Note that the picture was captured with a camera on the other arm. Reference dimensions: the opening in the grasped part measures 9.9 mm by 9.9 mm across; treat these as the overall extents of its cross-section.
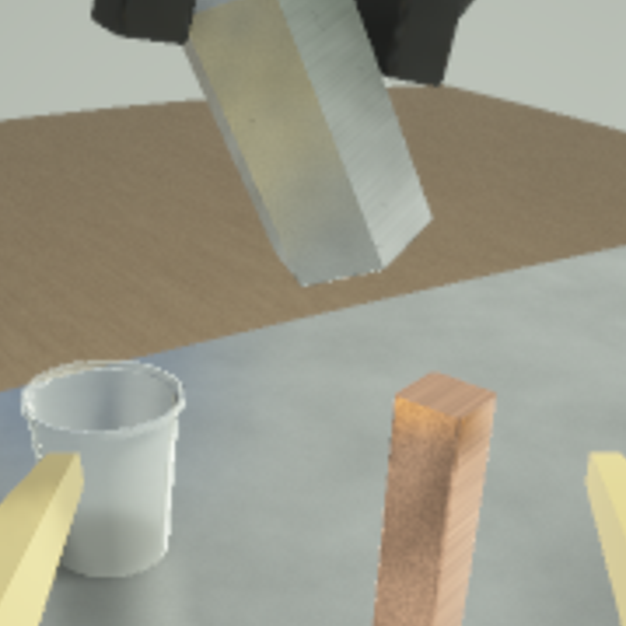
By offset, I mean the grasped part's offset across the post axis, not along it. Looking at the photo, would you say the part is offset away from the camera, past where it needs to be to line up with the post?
Yes
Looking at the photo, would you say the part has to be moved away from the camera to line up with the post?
No
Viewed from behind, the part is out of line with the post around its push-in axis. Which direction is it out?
Clockwise
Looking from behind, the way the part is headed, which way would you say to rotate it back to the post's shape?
Counterclockwise.
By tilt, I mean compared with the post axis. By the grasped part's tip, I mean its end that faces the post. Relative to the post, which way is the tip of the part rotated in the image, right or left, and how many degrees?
Right, 21.8 degrees
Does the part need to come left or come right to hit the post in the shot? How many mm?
Right, 13.6 mm
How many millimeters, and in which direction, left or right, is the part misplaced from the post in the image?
13.6 mm, left
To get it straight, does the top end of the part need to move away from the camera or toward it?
Away
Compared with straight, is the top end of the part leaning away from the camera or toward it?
Toward
